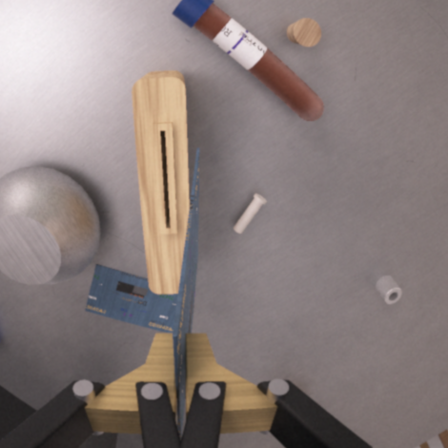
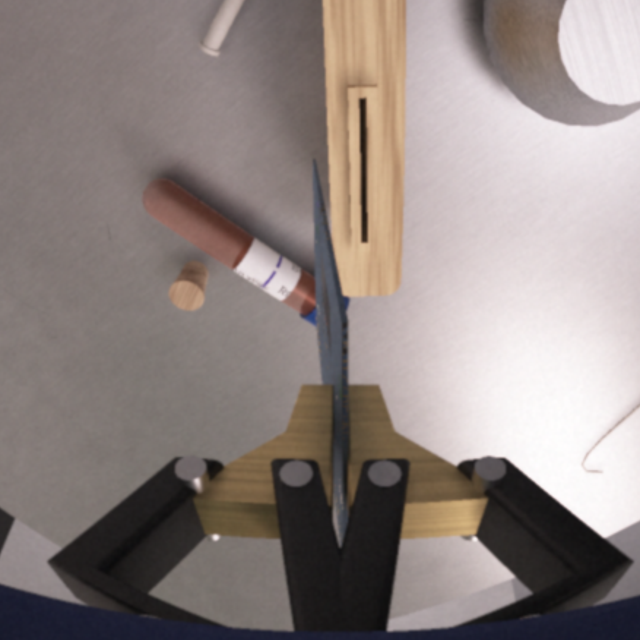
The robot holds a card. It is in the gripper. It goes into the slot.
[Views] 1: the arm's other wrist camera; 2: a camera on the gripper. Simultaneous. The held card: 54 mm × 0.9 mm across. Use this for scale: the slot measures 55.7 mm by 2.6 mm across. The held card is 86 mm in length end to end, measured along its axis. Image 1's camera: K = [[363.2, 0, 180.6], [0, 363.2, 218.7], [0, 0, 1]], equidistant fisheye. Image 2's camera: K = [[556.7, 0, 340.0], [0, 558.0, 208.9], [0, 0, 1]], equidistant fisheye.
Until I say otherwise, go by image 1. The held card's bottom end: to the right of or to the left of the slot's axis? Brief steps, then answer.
Leading end at [197, 207], slot at [165, 181]
Gap along the axis ≈ 43.4 mm
Pushed straight in, it lands at [194, 172]
Its miss has a component of 28.7 px right
Scale that way ≈ 1.9 px/mm
Offset = 28.7 / 1.9 = 15.1 mm
Final answer: right
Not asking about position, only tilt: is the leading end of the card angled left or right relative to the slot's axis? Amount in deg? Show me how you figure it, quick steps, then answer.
Leading end at [197, 207]
50 mm back along its center line: [189, 295]
If it were straight, that would be at [204, 279]
The difference has a component of 14.6 px left
At about 3.32 px/mm, that's 14.6 / 3.32 = 4.4 mm
Its tail end leans asin(4.4 / 50) = 5° that way, so its leading end points right
Final answer: right, 5°
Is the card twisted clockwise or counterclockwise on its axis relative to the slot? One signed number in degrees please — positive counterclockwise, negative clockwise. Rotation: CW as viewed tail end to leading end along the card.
-2
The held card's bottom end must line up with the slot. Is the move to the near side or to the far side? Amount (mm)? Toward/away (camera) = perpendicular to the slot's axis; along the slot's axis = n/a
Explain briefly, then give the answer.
Image 1: leading end at [197, 207], slot at [165, 181]
Image 2: leading end at [316, 250], slot at [363, 174]
Let g be the gap along the axis, d the offset away from image 1's camera, and s the offset to the right in image 1
s ≈ 15.1 mm
In image 1 it looks 9.1 mm out along the axis: 0.36 g + 0.93 d - 0.1 s = 9.1
In image 2 it looks 20.3 mm out along the axis: 0.4 g - 0.91 d - 0.11 s = 20.3
Solving: g = 43.0 mm, d = -5.2 mm
Final answer: far side, 5.2 mm
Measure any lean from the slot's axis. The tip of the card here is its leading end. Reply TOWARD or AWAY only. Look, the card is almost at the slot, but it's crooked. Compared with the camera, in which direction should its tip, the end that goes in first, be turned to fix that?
AWAY
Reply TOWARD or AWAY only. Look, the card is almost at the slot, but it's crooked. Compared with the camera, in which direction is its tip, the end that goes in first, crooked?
TOWARD
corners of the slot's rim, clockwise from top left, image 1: [160, 130], [165, 130], [170, 228], [165, 228]
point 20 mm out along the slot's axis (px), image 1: [163, 196]
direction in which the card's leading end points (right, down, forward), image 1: [0.09, -0.57, 0.82]
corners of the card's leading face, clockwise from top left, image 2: [312, 163], [315, 163], [319, 327], [316, 327]
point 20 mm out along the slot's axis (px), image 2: [366, 199]
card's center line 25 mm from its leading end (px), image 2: [321, 291]
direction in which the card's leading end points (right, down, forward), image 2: [-0.09, -0.33, 0.94]
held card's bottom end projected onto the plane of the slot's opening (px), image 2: [320, 187]
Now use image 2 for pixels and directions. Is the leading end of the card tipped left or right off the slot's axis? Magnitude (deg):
left, 5°
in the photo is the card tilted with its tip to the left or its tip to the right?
left
